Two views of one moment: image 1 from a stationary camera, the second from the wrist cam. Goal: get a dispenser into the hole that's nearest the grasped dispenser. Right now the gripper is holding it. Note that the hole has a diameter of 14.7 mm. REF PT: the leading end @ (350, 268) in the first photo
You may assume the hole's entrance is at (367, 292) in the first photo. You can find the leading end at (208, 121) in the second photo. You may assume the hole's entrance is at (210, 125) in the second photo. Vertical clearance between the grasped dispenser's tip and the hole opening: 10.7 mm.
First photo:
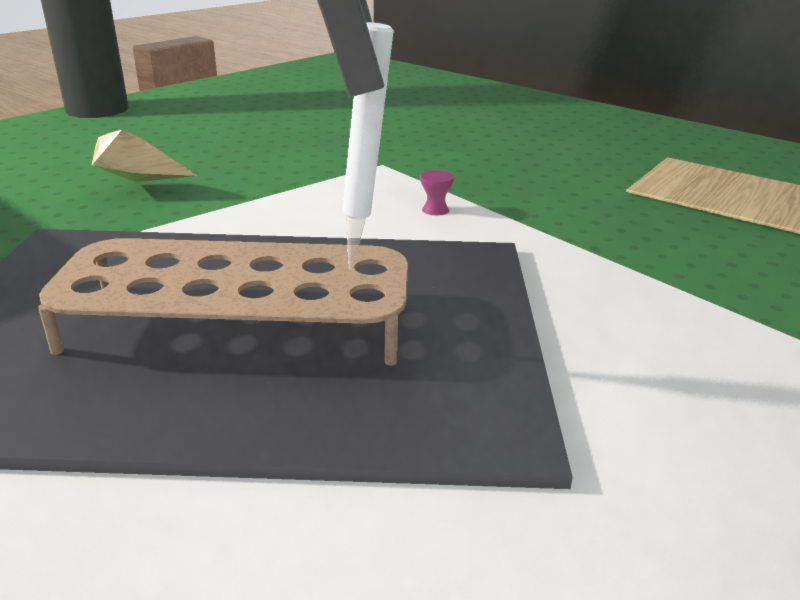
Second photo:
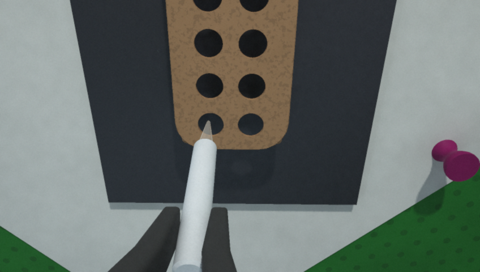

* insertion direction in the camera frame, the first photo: [-0.02, 0.86, 0.51]
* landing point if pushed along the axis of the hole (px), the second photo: (210, 113)
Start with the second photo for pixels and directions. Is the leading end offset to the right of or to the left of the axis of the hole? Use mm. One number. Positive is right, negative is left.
-1
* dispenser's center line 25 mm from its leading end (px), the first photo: (356, 210)
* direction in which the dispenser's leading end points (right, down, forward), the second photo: [0.00, -0.55, 0.84]
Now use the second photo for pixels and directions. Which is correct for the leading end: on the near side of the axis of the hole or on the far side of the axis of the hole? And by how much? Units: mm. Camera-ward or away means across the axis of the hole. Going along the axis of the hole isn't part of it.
7 mm to the near side
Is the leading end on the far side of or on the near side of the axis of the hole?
near side
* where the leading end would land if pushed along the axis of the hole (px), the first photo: (350, 292)
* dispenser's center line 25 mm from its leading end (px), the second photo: (205, 149)
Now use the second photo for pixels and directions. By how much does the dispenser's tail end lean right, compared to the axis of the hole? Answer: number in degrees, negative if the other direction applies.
+1.9
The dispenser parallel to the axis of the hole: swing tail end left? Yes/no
yes
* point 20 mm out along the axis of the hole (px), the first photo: (367, 247)
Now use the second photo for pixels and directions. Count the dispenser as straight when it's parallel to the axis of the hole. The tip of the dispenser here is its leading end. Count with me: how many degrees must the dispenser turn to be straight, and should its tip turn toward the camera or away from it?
6.3 degrees, away from the camera.
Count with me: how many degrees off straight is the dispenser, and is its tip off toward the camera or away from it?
6.3 degrees, toward the camera.
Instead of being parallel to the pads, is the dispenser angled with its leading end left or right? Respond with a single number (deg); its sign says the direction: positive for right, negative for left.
-1.2
